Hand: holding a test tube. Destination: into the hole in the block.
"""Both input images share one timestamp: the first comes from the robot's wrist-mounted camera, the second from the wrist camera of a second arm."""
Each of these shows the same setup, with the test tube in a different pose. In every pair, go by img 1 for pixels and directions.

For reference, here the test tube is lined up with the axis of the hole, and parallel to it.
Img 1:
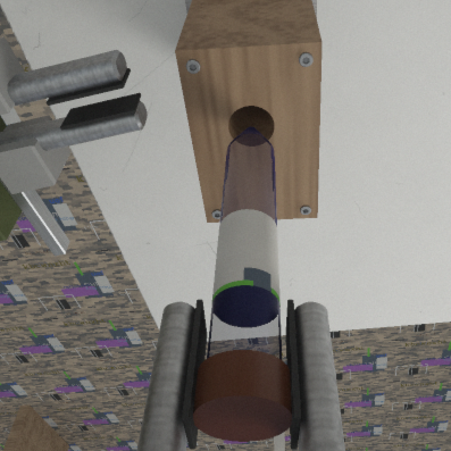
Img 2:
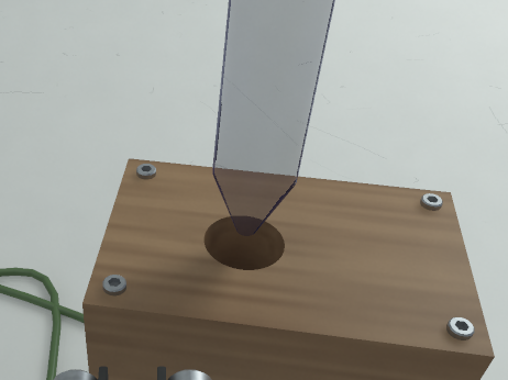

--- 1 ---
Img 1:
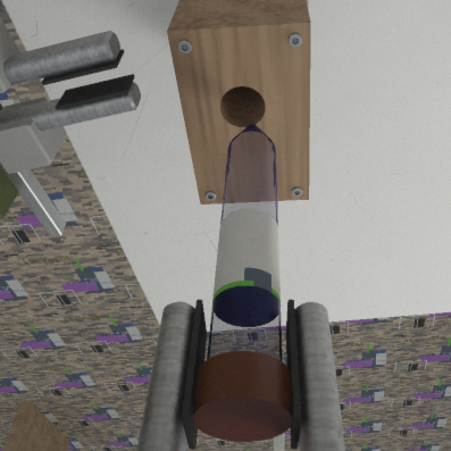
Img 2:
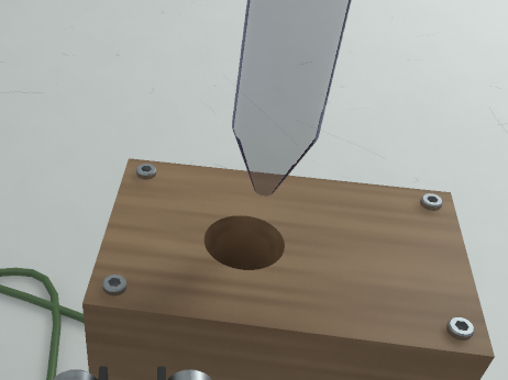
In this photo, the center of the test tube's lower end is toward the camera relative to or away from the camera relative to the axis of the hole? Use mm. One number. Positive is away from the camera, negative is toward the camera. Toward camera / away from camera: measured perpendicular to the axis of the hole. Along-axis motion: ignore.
2.2

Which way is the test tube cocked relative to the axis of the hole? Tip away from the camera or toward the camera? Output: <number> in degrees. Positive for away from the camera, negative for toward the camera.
-1

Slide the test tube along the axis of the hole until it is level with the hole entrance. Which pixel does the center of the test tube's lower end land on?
(253, 113)
